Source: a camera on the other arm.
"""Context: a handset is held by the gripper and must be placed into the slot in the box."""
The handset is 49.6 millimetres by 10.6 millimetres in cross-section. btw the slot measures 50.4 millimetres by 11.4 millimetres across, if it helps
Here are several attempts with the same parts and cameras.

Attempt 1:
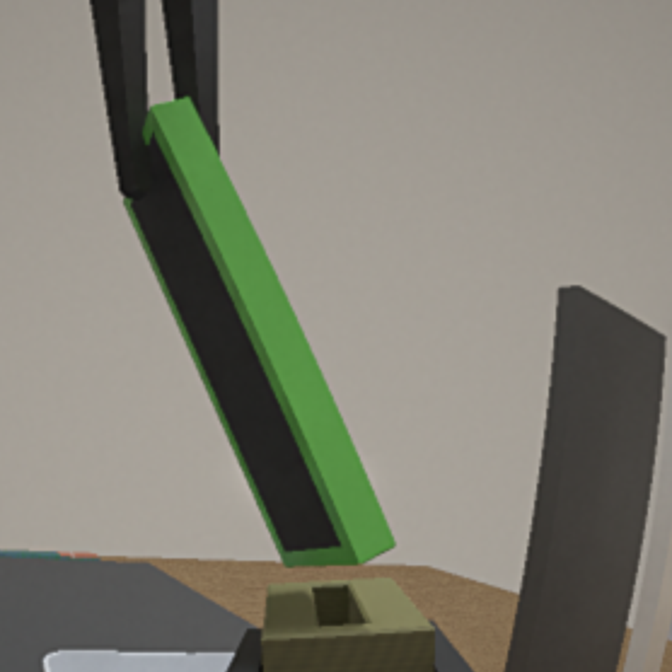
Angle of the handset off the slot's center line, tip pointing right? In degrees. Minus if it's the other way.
21

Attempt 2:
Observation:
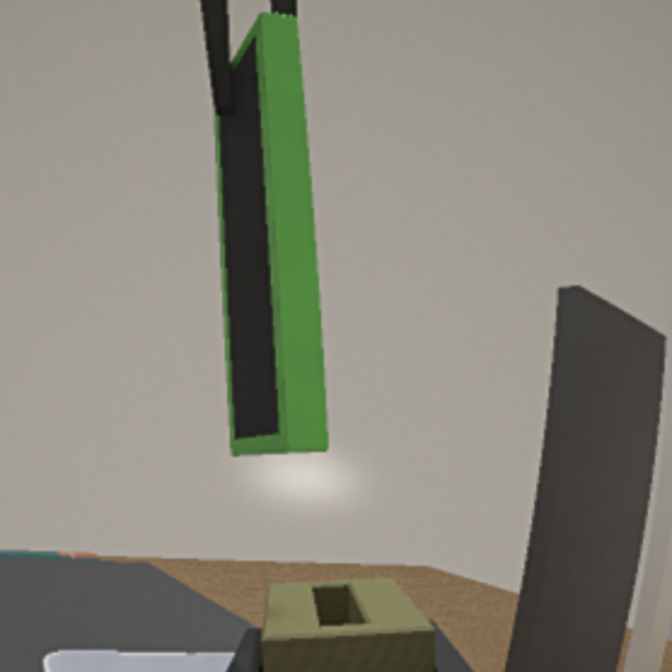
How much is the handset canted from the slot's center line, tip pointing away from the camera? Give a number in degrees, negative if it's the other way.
0
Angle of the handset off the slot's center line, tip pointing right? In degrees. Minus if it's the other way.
0

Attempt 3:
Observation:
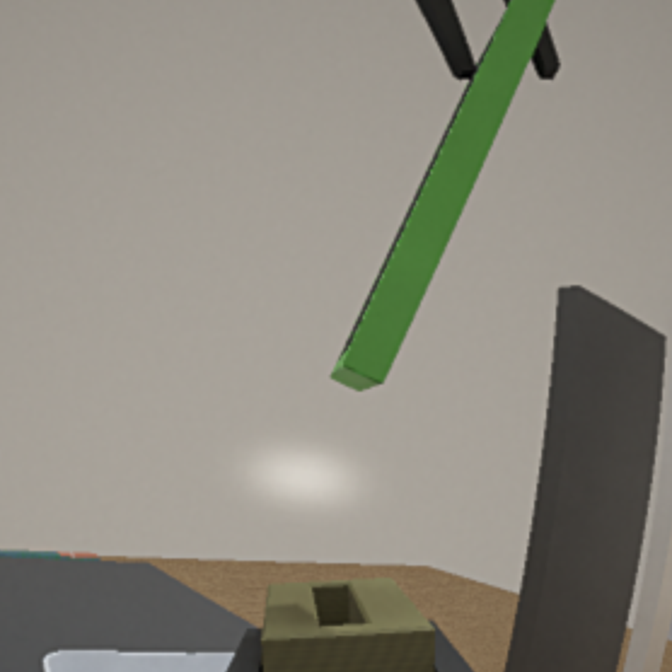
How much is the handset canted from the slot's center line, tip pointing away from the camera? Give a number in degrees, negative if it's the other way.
1
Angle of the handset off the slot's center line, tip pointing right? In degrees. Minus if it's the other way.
-28

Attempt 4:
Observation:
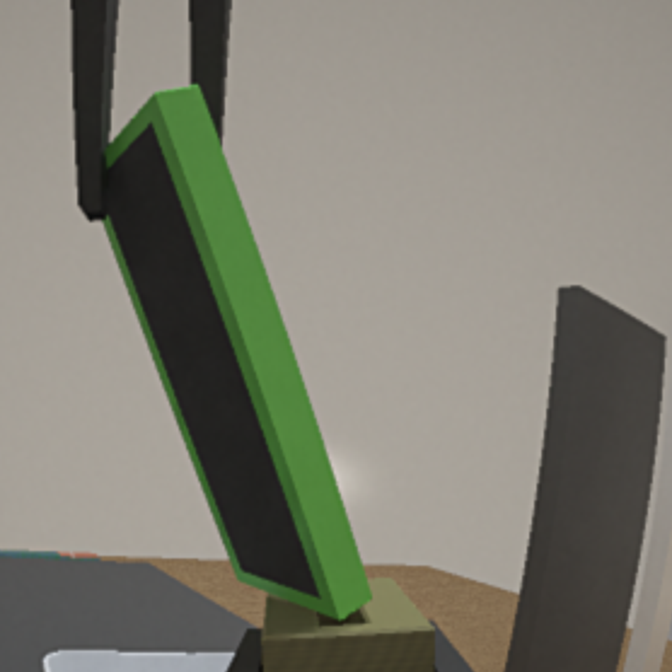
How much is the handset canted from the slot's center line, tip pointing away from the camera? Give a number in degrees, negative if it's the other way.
14
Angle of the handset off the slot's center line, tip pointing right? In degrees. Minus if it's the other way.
15
